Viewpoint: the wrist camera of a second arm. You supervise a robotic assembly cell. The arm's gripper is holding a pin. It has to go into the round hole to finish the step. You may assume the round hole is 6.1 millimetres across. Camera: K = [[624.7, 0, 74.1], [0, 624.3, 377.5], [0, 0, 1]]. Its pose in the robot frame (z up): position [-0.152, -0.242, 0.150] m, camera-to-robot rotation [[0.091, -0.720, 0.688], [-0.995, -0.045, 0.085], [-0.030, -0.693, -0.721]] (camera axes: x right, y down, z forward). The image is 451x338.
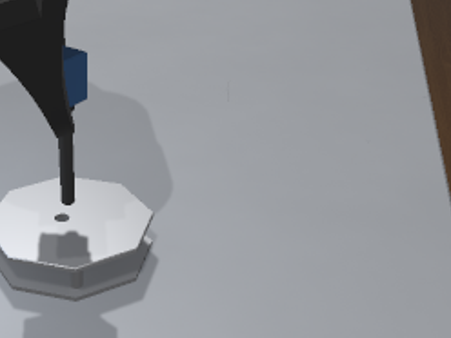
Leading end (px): (68, 203)
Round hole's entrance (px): (61, 217)
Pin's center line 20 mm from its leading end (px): (66, 153)
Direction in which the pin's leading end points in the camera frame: [0.03, 0.69, 0.72]
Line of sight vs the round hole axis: 58°
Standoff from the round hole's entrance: 9.0 mm
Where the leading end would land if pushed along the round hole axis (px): (69, 223)

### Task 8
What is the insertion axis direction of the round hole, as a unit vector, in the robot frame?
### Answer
[0.00, 0.00, -1.00]

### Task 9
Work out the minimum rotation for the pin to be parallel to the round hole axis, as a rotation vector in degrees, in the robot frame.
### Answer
[0, 0, 0]

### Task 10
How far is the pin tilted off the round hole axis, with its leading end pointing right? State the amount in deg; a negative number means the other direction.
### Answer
0

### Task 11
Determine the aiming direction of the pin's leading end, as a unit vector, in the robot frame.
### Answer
[0.00, 0.00, -1.00]

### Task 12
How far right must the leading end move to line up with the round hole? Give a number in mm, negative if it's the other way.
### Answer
-2.7

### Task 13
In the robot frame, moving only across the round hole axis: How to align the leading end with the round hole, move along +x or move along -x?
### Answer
+x

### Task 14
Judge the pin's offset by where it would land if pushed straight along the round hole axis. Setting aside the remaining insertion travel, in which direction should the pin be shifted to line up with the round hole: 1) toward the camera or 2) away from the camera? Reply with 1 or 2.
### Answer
2

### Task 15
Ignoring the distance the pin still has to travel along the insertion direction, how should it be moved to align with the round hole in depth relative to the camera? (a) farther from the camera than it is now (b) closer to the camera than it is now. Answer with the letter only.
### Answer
a
